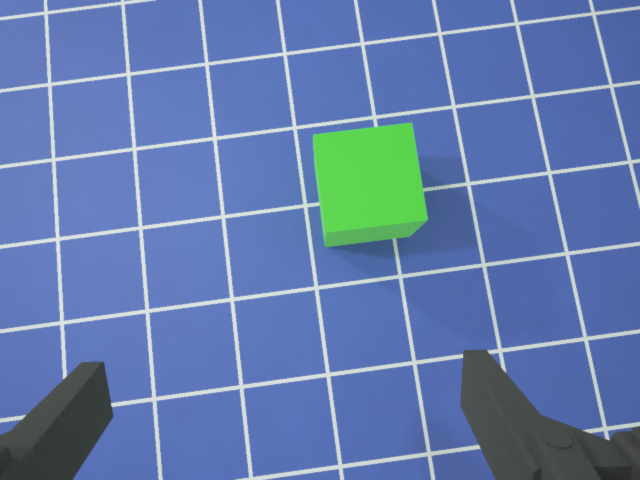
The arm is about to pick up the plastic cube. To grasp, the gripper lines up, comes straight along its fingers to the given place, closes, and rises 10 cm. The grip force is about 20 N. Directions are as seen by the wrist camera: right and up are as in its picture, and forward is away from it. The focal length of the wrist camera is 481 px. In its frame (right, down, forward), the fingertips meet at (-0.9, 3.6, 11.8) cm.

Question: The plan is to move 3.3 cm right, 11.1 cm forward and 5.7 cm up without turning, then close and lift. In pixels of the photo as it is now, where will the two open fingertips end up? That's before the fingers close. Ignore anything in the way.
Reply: (279, 197) and (461, 191)

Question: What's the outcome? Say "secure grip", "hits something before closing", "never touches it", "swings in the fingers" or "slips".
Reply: secure grip

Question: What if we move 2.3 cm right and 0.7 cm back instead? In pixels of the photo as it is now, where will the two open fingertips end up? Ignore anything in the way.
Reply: (194, 398) and (567, 387)

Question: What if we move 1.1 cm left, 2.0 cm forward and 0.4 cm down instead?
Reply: (103, 381) and (403, 372)

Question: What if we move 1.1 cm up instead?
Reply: (107, 345) and (459, 334)

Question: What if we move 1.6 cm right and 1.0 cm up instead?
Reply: (173, 348) and (525, 337)
